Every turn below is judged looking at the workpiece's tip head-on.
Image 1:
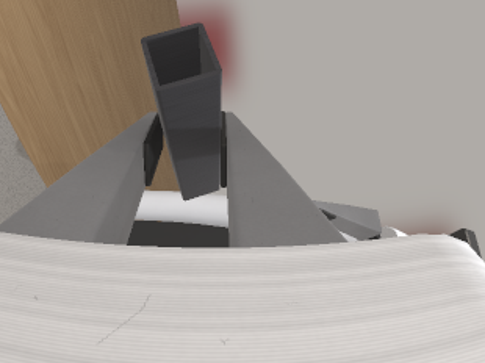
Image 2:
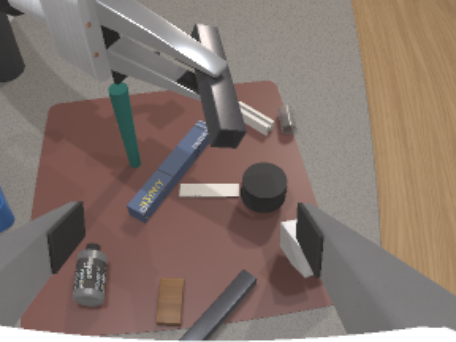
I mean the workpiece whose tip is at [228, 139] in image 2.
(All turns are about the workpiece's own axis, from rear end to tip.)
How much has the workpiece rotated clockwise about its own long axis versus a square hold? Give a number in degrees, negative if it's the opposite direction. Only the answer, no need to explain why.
19.0

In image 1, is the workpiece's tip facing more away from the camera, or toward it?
away
